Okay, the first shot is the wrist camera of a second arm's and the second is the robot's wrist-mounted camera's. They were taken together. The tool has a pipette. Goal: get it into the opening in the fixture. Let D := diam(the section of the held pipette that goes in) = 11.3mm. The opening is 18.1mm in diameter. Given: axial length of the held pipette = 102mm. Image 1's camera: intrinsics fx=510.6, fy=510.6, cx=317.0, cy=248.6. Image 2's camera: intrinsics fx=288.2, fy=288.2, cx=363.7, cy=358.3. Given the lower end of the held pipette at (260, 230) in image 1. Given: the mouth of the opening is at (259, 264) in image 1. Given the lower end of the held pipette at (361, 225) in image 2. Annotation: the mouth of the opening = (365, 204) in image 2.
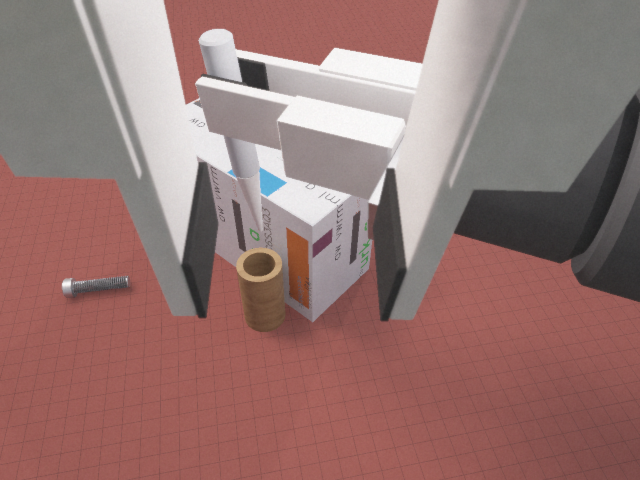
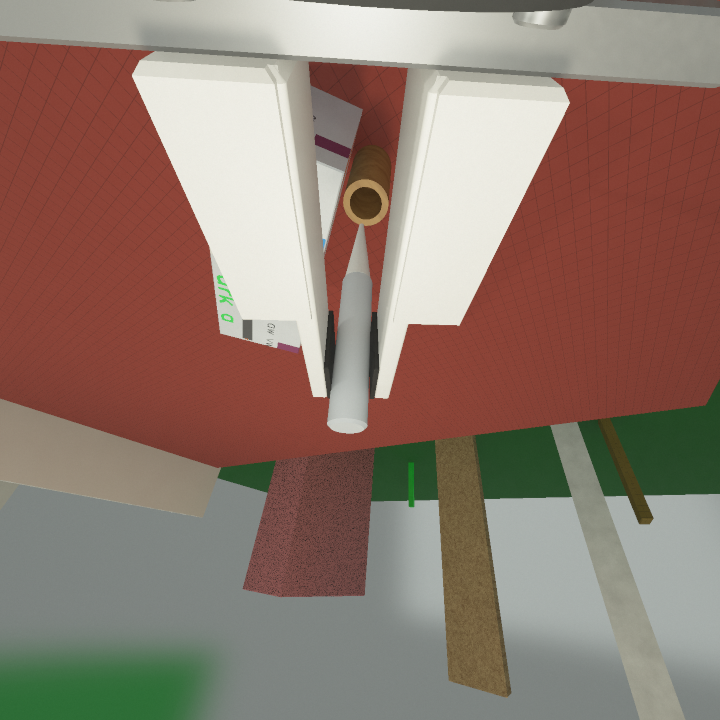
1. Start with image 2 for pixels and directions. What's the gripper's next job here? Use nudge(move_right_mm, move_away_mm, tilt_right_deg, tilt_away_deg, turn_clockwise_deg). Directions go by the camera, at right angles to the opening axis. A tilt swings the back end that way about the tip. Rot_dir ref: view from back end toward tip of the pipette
nudge(0.2, 3.5, -3, -4, 0)
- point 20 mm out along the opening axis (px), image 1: (256, 239)
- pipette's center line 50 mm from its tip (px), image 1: (242, 151)
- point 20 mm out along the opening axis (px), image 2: (362, 223)
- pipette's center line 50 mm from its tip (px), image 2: (356, 301)
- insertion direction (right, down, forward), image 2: [0.09, -0.81, 0.58]
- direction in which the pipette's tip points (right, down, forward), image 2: [0.04, -0.85, 0.52]
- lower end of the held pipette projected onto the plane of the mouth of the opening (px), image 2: (366, 197)
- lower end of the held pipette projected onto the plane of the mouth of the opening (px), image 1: (264, 266)

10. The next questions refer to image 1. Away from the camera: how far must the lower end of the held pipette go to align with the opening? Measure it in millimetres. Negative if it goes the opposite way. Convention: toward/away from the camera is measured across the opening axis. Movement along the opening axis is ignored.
2.1

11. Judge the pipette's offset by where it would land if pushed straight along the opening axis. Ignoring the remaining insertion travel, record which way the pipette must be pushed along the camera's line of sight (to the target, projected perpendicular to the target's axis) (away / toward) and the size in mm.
Away, 2.1 mm
